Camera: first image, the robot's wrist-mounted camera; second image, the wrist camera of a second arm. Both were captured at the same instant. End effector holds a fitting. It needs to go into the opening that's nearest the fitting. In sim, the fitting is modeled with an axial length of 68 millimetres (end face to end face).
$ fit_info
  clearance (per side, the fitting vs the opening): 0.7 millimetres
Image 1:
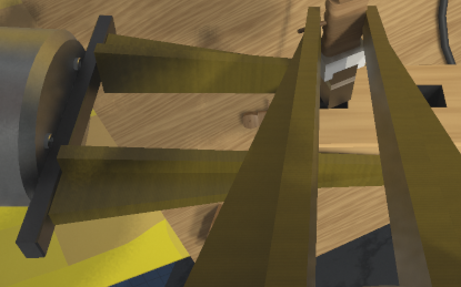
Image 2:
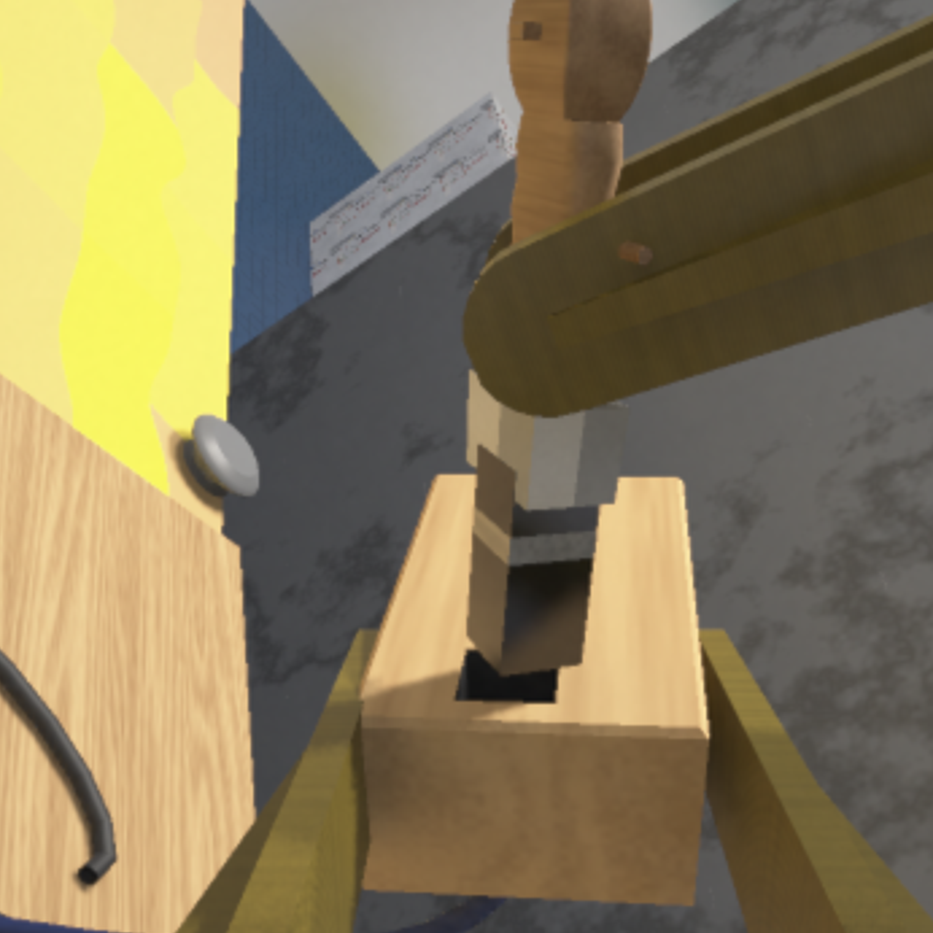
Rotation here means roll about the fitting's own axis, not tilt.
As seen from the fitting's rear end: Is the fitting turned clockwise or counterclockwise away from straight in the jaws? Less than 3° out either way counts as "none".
Counterclockwise
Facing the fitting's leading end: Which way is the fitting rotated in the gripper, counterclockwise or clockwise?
Clockwise
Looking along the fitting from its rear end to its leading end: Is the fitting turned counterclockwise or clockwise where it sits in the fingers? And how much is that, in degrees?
Counterclockwise, 28°
